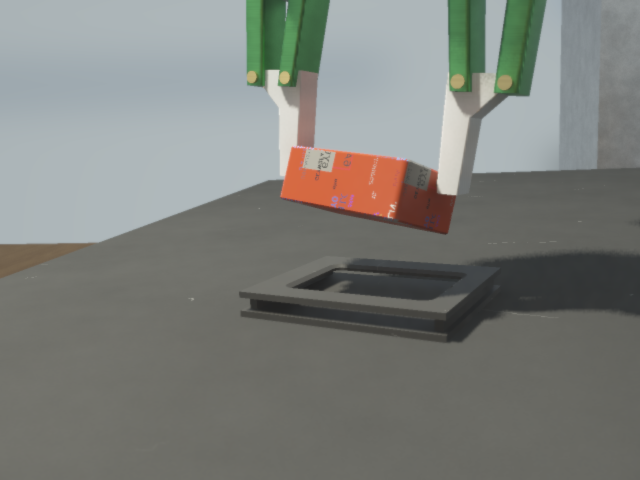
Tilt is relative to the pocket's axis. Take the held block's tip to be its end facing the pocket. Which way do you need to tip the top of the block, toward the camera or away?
toward
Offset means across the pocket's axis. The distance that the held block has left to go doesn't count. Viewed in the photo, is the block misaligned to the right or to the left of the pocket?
Left
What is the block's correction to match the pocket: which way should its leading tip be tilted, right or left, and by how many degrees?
Right, 14 degrees
